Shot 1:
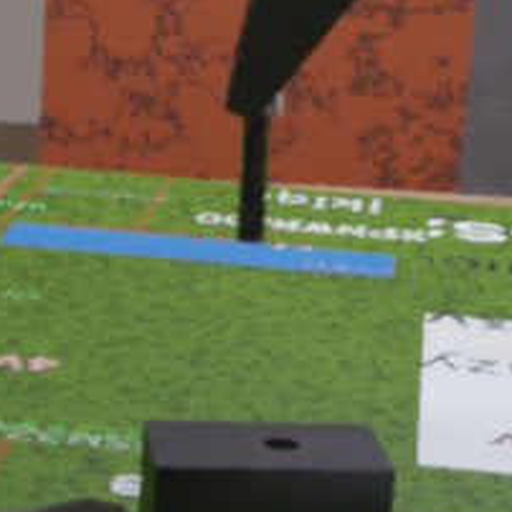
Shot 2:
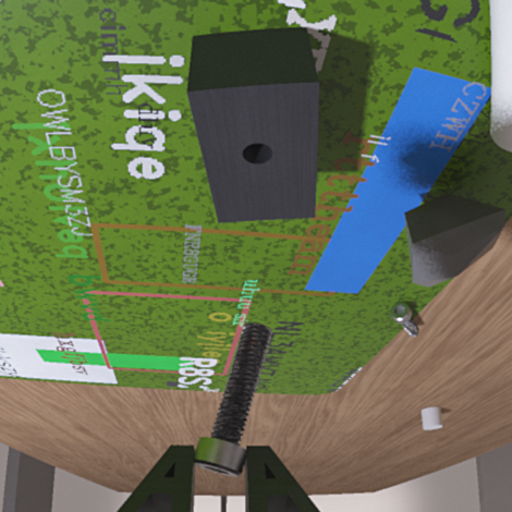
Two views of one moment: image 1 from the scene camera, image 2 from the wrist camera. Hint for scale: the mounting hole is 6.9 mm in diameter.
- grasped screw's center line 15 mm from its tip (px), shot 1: (253, 163)
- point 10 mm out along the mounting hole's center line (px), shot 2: (259, 186)
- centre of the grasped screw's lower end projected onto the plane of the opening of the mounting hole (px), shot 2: (254, 179)
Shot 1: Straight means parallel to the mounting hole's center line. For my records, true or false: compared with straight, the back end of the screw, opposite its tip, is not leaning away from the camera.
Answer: False
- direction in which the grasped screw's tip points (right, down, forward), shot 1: [-0.06, 1.00, -0.02]
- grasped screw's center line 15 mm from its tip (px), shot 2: (237, 398)
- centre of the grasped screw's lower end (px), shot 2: (258, 328)
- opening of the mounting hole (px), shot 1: (281, 443)
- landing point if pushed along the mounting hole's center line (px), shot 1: (236, 440)
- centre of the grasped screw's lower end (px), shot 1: (249, 243)
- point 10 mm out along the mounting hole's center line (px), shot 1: (285, 394)
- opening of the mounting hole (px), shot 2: (257, 153)
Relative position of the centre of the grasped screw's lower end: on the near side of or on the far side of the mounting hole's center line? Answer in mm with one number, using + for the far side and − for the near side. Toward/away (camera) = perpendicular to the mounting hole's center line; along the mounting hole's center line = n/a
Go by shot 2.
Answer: 9
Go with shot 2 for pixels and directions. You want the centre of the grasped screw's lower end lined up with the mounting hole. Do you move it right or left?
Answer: right
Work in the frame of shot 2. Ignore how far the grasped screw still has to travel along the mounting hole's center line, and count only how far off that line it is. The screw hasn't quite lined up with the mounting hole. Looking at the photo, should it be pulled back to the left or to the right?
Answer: It should be pulled back to the right.
